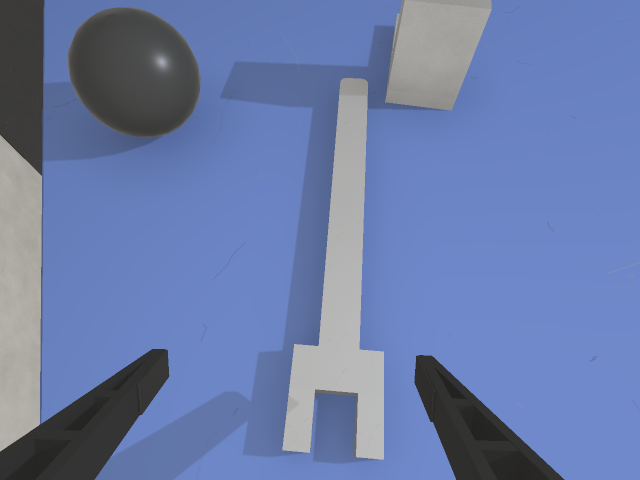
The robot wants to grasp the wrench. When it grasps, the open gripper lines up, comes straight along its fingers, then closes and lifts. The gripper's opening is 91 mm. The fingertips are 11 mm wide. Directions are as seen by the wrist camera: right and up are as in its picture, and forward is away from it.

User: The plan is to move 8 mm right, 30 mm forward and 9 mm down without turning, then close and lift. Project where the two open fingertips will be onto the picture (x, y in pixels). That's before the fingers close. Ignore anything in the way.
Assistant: [211, 362] and [415, 367]

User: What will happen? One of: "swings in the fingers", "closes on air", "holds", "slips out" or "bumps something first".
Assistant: slips out
